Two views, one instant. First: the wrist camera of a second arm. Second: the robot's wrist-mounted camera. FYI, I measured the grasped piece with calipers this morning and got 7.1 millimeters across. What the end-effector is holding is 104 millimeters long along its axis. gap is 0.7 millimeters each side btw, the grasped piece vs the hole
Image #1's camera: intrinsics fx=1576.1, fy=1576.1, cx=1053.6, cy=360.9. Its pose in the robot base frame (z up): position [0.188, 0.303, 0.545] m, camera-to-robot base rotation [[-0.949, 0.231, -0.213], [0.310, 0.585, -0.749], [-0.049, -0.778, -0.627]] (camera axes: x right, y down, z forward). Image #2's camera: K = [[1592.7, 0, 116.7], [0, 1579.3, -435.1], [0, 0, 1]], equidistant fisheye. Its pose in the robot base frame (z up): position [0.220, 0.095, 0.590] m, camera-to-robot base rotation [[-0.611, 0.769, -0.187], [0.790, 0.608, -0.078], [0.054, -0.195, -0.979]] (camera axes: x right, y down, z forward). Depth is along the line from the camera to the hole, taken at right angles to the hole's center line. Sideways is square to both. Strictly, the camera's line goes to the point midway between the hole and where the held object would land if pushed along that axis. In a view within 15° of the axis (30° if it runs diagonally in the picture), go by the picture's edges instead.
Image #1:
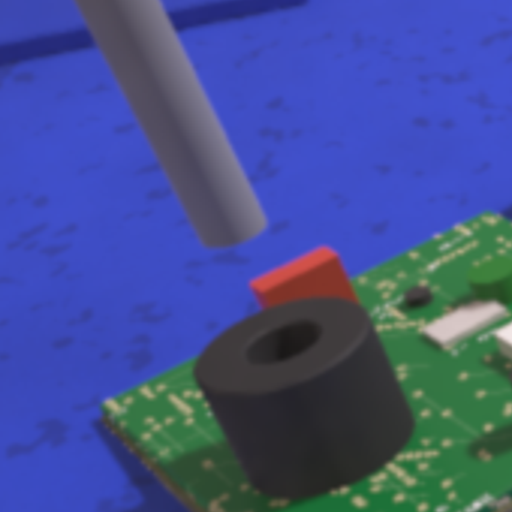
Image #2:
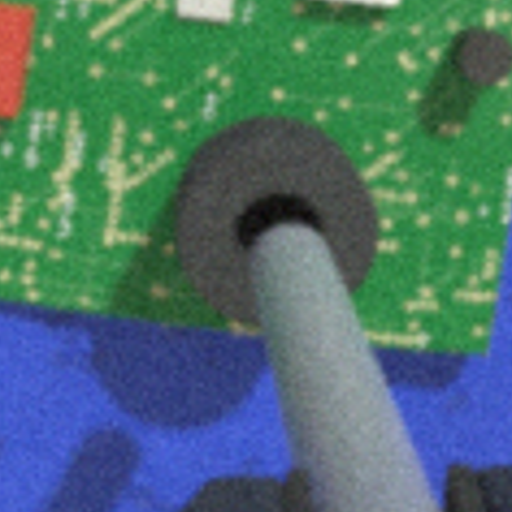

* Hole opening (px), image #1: (281, 341)
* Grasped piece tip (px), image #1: (234, 231)
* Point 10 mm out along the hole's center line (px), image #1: (246, 269)
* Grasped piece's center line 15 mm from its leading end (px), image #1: (173, 111)
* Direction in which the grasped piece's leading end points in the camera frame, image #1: [0.12, 0.80, 0.59]
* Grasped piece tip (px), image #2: (289, 262)
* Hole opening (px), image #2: (278, 234)
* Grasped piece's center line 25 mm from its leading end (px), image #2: (315, 343)
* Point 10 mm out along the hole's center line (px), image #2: (285, 257)
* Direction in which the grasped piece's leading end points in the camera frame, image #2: [0.03, 0.19, 0.98]
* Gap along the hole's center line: 14.7 mm
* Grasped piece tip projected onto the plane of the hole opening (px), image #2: (278, 229)
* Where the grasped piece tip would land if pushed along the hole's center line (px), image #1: (286, 339)
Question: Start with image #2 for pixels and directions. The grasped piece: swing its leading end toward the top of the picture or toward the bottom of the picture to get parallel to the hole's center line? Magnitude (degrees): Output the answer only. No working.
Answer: 1° down
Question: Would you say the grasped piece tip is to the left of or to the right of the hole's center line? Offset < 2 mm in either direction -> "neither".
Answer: neither
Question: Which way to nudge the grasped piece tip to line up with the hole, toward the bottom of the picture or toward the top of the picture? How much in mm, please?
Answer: 0.6 mm down
